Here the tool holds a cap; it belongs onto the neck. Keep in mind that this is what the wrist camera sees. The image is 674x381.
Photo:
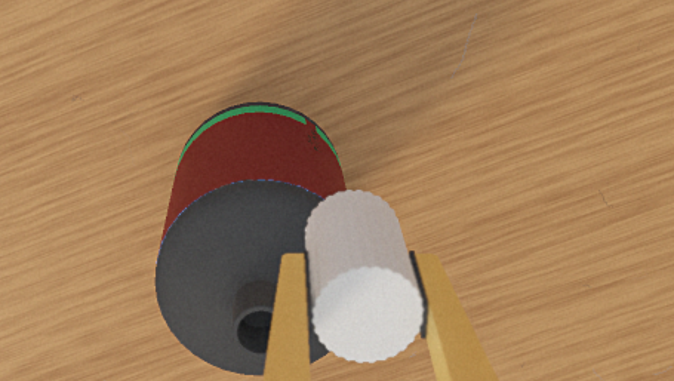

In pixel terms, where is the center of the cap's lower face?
(352, 233)

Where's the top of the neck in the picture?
(261, 332)

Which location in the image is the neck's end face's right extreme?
(290, 329)

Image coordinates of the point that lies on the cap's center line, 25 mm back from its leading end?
(366, 308)

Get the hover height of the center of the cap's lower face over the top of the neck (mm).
13.5 mm

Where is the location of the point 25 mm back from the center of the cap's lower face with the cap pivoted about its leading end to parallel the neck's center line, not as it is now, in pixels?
(368, 302)

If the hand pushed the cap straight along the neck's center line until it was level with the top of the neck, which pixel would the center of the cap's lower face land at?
(345, 203)

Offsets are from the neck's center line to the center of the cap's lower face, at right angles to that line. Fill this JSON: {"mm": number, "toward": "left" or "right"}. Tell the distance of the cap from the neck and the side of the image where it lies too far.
{"mm": 17.7, "toward": "right"}

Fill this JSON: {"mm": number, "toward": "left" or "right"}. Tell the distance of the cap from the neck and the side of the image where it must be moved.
{"mm": 17.7, "toward": "left"}

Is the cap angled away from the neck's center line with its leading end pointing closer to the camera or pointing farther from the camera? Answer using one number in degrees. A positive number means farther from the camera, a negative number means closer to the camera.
-2

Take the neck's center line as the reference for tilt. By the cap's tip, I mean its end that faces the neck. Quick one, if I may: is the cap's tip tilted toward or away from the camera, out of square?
Toward

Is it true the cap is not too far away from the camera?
Yes

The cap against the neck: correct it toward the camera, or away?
away

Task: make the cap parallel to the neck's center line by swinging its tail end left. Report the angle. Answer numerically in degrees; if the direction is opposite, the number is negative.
-1
